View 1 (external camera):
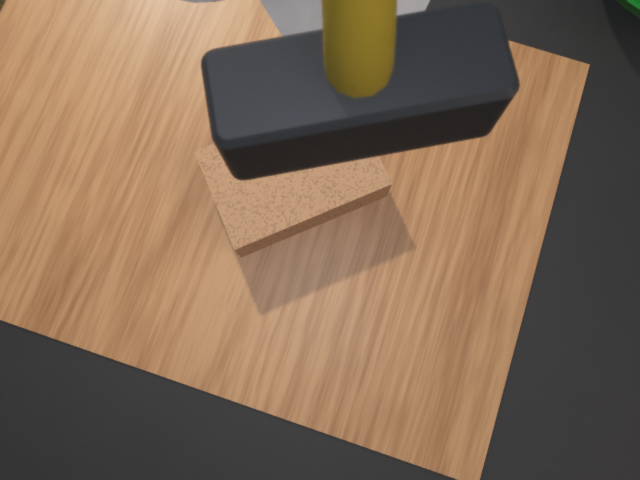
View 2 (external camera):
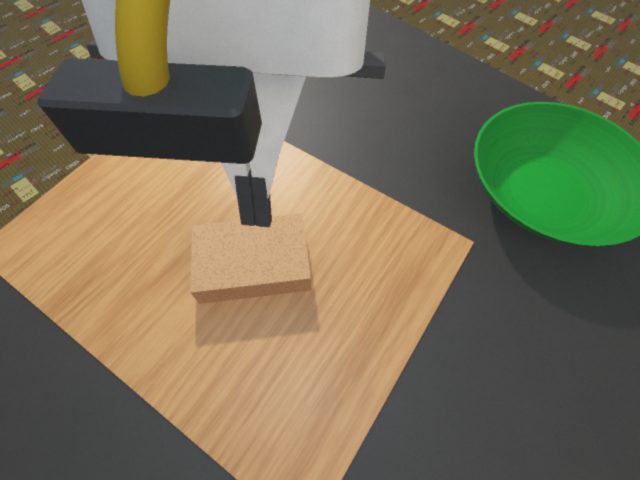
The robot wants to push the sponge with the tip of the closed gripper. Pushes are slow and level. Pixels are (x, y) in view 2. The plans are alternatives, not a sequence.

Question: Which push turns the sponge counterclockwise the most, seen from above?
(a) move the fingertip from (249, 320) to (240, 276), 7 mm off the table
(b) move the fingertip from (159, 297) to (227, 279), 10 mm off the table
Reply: (b)

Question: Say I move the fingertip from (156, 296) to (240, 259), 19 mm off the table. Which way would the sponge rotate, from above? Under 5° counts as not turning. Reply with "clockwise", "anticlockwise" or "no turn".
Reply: no turn

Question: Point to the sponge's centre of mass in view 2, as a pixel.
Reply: (251, 257)
